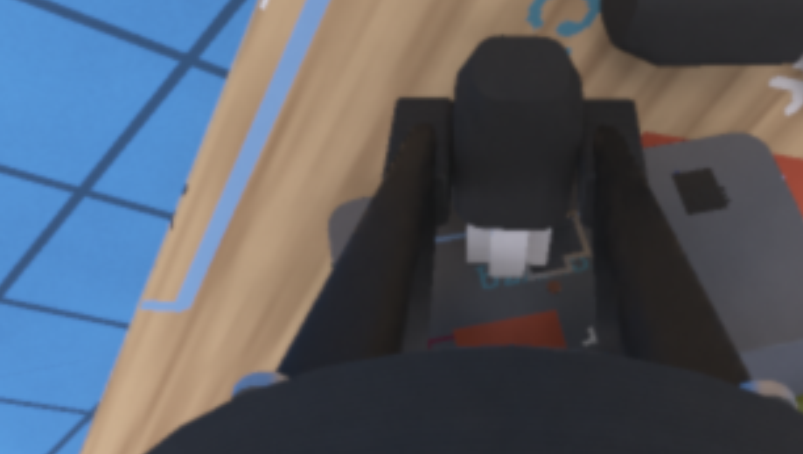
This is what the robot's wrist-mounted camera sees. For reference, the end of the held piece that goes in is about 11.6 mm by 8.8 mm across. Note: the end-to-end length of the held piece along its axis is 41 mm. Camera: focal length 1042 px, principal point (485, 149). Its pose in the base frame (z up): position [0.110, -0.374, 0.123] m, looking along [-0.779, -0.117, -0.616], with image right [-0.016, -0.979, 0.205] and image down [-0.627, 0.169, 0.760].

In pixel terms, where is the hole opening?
(540, 240)
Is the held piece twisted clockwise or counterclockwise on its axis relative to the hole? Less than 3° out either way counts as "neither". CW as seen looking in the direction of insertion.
Clockwise
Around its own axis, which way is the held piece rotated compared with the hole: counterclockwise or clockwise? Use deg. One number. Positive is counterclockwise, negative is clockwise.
-13
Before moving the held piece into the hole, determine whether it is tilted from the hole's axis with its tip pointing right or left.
Left
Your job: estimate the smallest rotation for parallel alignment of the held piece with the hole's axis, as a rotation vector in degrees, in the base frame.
[0, 4, 2]
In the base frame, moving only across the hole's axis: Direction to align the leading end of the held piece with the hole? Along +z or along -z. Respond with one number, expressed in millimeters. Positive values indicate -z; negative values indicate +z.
0.1
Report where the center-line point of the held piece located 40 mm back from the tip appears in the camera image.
(521, 71)
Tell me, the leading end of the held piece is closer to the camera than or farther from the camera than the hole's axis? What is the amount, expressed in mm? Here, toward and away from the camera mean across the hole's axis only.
Closer, 1.3 mm
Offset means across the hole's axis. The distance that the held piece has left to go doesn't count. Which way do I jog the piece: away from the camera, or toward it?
away
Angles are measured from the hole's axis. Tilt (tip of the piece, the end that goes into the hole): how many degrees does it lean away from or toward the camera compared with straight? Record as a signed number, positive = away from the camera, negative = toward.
3°
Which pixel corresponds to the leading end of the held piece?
(506, 244)
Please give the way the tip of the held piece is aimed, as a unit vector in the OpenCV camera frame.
[-0.03, 0.58, 0.81]
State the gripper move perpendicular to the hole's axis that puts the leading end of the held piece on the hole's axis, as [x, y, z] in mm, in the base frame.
[0.0, -5.2, -0.1]
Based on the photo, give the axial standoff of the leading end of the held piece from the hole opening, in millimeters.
0.6 mm
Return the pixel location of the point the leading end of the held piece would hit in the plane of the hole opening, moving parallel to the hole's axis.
(506, 246)
